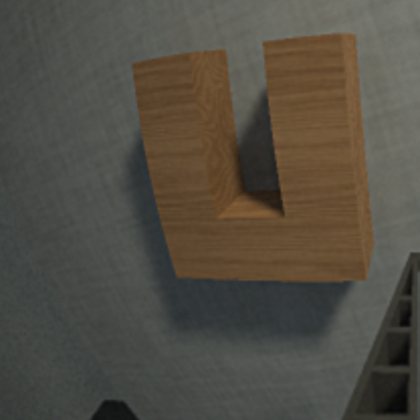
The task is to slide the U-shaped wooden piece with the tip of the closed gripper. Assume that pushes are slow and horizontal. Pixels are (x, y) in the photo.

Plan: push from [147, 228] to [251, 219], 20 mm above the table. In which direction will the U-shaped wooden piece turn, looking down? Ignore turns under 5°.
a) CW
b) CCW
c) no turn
b
